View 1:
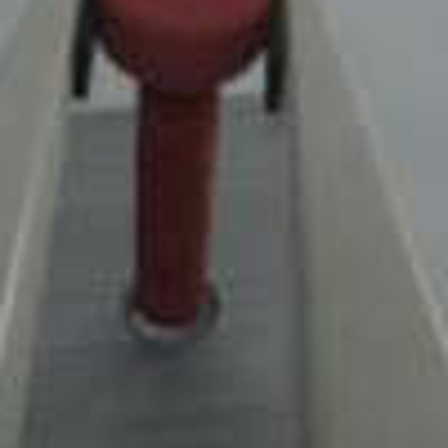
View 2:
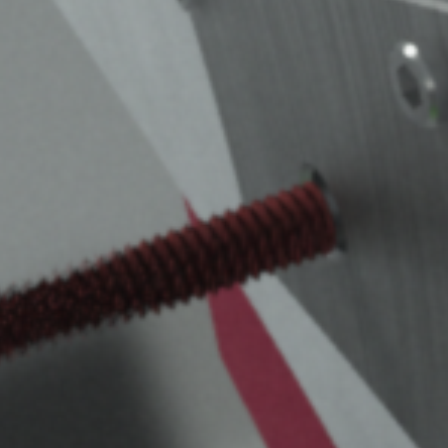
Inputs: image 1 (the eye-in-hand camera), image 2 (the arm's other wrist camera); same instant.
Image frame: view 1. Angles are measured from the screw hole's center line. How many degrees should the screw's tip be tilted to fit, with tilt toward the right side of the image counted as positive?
2°
